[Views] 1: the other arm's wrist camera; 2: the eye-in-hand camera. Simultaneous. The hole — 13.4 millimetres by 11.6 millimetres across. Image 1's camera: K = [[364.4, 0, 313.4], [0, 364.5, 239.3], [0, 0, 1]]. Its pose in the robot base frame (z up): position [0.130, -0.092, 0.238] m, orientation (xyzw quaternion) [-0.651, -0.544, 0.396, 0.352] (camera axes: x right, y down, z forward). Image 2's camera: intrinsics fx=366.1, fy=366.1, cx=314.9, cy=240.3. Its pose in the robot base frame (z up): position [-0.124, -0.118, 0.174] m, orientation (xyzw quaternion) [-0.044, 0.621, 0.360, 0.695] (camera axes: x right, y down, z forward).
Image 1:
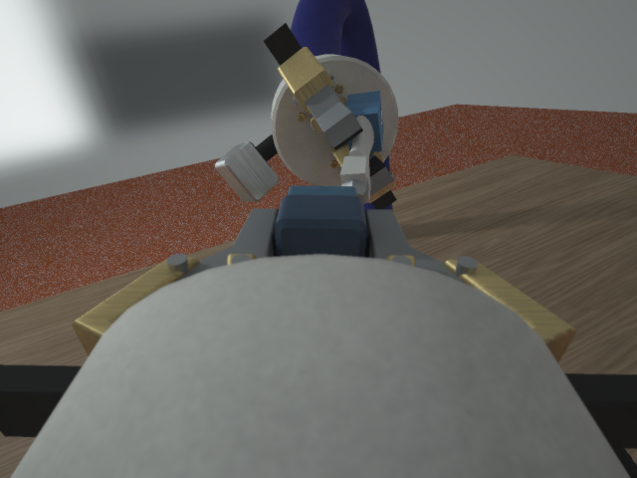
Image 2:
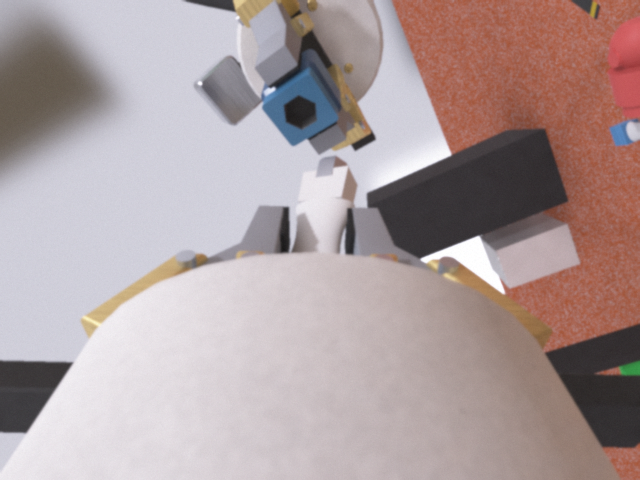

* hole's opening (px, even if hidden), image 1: (322, 218)
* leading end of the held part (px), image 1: (353, 200)
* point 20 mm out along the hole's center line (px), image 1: (323, 190)
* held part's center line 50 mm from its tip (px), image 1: (364, 126)
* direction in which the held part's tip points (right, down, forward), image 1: [-0.17, 0.77, -0.62]
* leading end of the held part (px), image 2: (333, 164)
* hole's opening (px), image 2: (300, 113)
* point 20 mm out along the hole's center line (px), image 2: (297, 139)
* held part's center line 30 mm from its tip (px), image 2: (317, 239)
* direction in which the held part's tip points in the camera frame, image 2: [0.19, -0.86, 0.48]
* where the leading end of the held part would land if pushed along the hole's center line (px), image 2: (332, 127)
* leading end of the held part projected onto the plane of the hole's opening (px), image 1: (357, 237)

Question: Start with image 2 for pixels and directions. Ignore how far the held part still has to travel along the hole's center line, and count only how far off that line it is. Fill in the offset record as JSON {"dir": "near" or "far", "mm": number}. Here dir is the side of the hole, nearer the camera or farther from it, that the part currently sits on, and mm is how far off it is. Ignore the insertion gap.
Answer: {"dir": "far", "mm": 5.5}

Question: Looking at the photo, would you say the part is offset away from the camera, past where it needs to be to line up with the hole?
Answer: Yes

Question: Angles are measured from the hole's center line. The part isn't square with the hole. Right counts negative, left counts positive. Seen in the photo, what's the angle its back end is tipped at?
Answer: 10°

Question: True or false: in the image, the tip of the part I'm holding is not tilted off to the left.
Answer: True

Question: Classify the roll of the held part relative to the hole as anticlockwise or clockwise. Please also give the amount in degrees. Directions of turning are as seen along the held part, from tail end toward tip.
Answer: clockwise, 11 degrees

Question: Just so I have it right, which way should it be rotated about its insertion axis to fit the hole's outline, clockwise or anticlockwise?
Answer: Anticlockwise

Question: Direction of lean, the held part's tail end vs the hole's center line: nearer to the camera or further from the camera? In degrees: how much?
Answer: further, 16 degrees

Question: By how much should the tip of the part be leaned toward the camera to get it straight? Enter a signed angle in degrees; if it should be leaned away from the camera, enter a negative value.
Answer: -16°

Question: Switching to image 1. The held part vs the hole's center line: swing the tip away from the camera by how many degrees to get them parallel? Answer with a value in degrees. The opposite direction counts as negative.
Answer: -17

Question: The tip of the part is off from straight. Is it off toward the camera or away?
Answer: away
